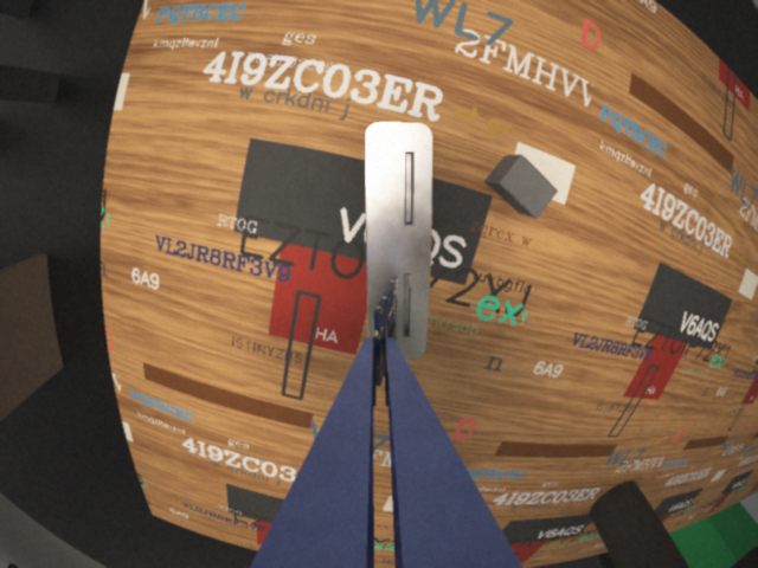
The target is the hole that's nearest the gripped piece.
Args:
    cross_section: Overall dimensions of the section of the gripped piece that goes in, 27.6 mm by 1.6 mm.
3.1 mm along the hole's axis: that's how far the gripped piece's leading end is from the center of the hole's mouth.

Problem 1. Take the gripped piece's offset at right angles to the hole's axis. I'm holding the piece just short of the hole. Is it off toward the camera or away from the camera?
It's off toward the camera.
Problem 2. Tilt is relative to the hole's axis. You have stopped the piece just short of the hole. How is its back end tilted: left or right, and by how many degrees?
Left, 12°
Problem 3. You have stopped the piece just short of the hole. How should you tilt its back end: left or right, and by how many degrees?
Right, 12°
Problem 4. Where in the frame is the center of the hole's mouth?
(407, 306)
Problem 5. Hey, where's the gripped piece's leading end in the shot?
(395, 307)
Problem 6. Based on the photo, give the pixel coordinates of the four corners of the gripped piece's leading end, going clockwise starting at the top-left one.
(393, 275), (397, 276), (397, 336), (393, 336)
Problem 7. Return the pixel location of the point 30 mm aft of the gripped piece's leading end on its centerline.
(381, 341)
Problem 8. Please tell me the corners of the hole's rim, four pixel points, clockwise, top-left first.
(405, 274), (411, 274), (409, 335), (404, 336)
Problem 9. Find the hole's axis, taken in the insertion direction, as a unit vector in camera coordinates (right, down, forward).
[-0.01, -0.32, 0.95]
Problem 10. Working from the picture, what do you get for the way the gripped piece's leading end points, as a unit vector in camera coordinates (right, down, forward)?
[0.20, -0.32, 0.92]
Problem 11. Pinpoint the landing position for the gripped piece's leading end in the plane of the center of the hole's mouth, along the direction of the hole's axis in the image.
(395, 304)
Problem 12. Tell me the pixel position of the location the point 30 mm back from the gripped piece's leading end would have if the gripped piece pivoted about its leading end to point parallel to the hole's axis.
(400, 341)
